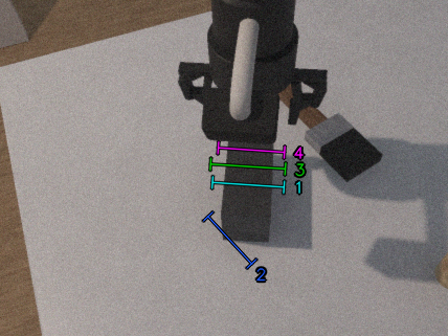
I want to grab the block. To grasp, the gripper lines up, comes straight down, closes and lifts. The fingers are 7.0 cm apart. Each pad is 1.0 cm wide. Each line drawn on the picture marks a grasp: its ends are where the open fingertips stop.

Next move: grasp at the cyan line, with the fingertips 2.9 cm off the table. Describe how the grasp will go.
It's held firmly, and lifts cleanly.
